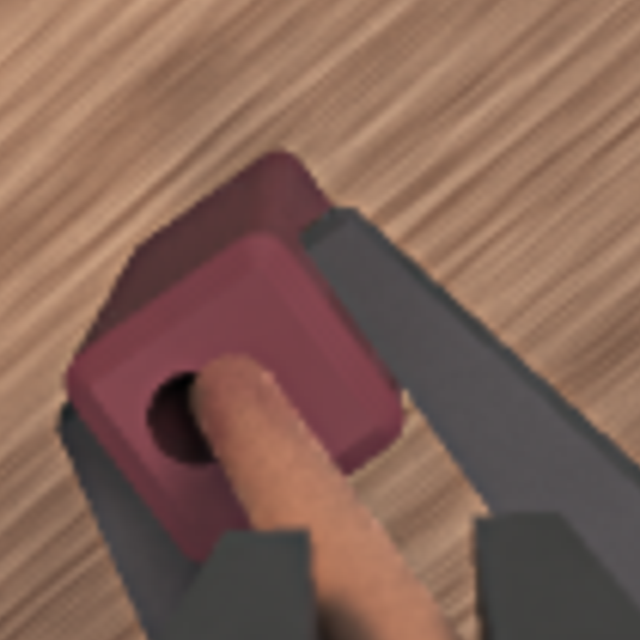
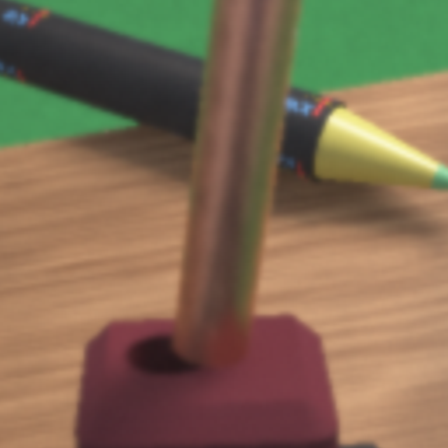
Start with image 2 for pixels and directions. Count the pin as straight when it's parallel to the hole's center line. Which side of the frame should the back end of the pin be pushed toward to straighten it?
Left
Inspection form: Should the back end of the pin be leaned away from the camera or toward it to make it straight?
The back end should be leaned 6° away from the camera.
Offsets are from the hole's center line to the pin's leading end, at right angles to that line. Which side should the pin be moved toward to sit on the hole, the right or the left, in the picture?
left
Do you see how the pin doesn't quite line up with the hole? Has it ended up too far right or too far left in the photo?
It's ended up too far right.
